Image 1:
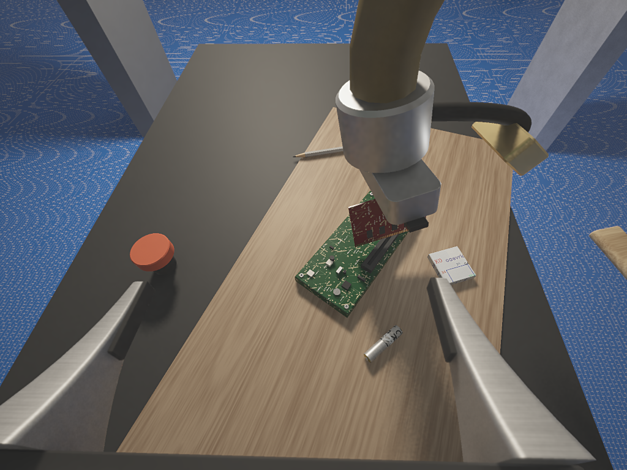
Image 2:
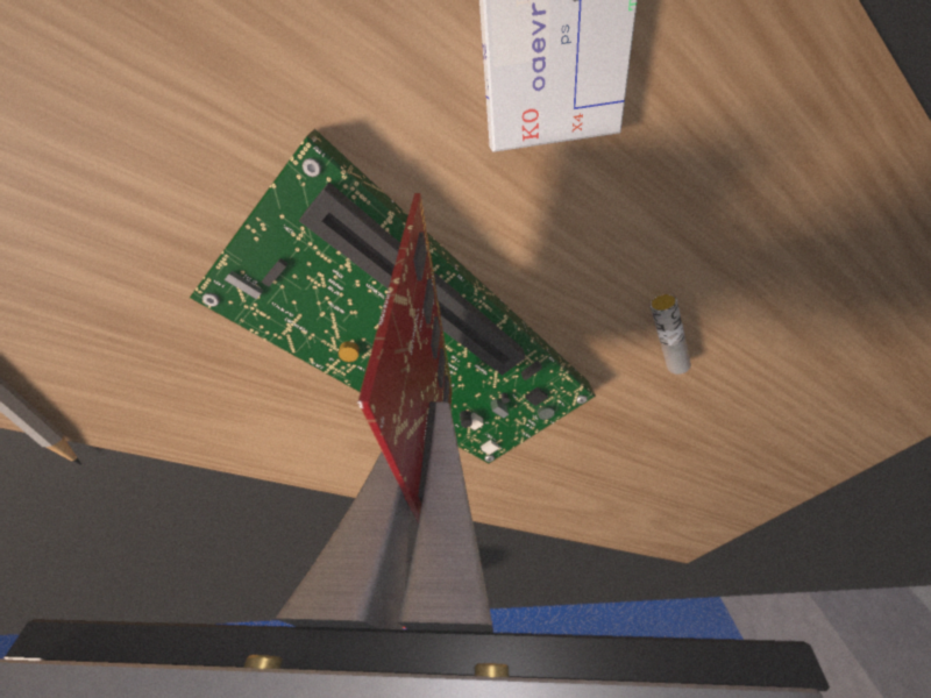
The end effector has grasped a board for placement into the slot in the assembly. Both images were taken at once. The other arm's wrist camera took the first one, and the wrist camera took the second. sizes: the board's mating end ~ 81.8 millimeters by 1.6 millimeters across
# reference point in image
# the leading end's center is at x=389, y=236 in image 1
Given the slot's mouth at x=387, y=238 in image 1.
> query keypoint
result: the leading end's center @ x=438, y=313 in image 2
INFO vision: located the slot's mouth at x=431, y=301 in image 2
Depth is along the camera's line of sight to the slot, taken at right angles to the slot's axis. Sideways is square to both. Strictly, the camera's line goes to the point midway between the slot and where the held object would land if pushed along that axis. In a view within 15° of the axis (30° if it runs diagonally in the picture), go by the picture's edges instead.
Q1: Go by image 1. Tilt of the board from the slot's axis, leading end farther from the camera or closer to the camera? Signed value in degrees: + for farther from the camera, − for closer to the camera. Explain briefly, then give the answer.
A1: Leading end at x=389, y=236
20 mm back along its center line: x=389, y=224
If it were straight, that would be at x=393, y=225
The difference has a component of 0.6 px farther from the camera
At about 0.75 px/mm, that's 0.6 / 0.75 = 0.8 mm
Its back end leans asin(0.8 / 20) = 2° that way, so its leading end points closer to the camera
Answer: -2
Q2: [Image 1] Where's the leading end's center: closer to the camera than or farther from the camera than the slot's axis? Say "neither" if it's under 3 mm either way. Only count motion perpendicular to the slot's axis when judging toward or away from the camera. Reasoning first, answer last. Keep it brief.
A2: Image 1: leading end at x=389, y=236, slot at x=387, y=238
Image 2: leading end at x=438, y=313, slot at x=431, y=301
Let g be the gap along the axis, d the offset away from image 1's camera, and s the offset to the right in image 1
s ≈ 1.3 mm
In image 1 it looks 3.4 mm out along the axis: 0.57 g + 0.82 d = 3.4
In image 2 it looks 4.0 mm out along the axis: 0.53 g - 0.44 d - 0.73 s = 4.0
Solving: g = 8.1 mm, d = -1.5 mm
Answer: neither
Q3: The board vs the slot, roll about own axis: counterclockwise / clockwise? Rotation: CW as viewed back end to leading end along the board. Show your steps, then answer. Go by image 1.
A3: Across its leading end, its midline runs from x=356, y=246 to x=423, y=225
Matched to the slot, that would run from x=371, y=261 to x=406, y=213
So it's rolled about 39° clockwise
Answer: clockwise
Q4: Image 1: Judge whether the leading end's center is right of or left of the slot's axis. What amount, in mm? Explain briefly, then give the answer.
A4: Leading end at x=389, y=236, slot at x=387, y=238
Gap along the axis ≈ 8.1 mm
Pushed straight in, it lands at x=388, y=239
Its miss has a component of 1.1 px right
Scale that way ≈ 0.9 px/mm
Offset = 1.1 / 0.9 = 1.2 mm
Answer: right, 1.2 mm
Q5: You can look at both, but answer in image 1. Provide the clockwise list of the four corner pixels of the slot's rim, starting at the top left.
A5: x=404, y=214, x=406, y=215, x=369, y=265, x=366, y=263
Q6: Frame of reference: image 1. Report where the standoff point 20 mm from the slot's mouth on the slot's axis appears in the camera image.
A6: x=391, y=228
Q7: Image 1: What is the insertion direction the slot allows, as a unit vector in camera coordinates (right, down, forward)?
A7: [0.03, 0.55, 0.83]
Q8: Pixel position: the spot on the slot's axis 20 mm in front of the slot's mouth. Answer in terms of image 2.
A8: x=433, y=336
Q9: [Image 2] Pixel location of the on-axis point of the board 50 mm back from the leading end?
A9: x=420, y=454
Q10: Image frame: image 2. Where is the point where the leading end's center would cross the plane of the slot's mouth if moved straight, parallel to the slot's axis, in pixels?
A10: x=436, y=300
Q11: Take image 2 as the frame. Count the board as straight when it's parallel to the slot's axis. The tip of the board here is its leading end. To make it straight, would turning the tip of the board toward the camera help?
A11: No
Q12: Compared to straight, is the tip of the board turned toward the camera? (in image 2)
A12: Yes
